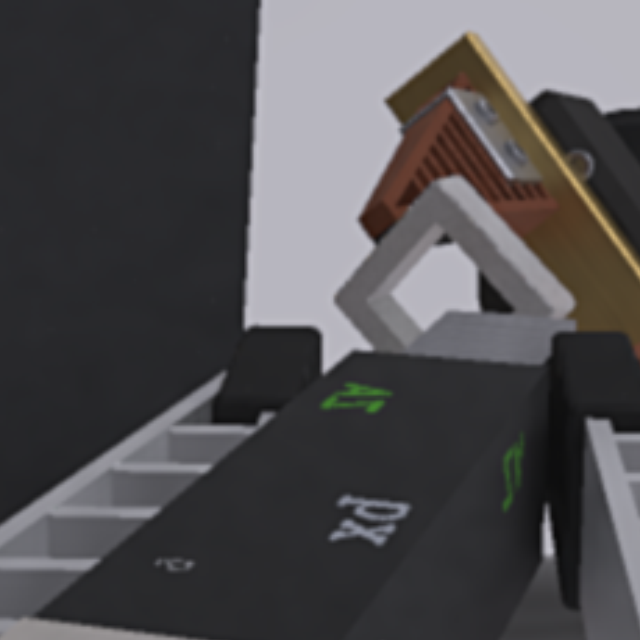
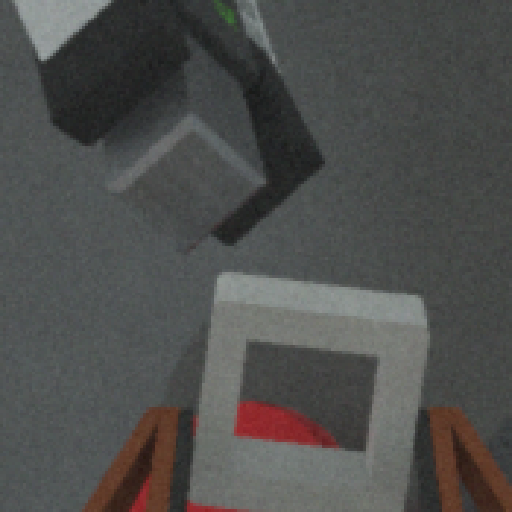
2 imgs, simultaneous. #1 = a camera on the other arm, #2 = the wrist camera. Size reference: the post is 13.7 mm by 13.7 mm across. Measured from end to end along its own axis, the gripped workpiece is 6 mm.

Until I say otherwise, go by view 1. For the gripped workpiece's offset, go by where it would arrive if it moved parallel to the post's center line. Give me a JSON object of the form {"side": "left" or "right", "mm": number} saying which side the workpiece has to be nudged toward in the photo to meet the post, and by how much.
{"side": "right", "mm": 14}
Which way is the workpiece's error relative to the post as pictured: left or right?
Left
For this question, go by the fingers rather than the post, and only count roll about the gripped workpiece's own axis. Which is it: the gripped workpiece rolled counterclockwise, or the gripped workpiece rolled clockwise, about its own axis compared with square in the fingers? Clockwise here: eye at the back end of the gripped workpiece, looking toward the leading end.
Clockwise
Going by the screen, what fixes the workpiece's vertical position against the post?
Bring it lower
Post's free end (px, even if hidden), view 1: [512, 375]
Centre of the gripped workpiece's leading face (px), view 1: [439, 305]
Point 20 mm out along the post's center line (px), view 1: [548, 331]
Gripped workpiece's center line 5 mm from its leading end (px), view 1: [458, 298]
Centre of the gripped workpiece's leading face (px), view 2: [307, 380]
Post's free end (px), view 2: [188, 190]
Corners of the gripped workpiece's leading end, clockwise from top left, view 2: [217, 269], [424, 295], [395, 489], [191, 464]
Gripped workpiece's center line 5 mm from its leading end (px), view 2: [307, 409]
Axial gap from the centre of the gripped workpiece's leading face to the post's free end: 22 mm
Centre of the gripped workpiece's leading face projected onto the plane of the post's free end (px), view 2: [273, 251]
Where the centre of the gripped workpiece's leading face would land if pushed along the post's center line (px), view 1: [387, 351]
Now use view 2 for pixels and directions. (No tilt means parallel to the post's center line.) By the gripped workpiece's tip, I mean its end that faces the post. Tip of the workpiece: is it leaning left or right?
Right.
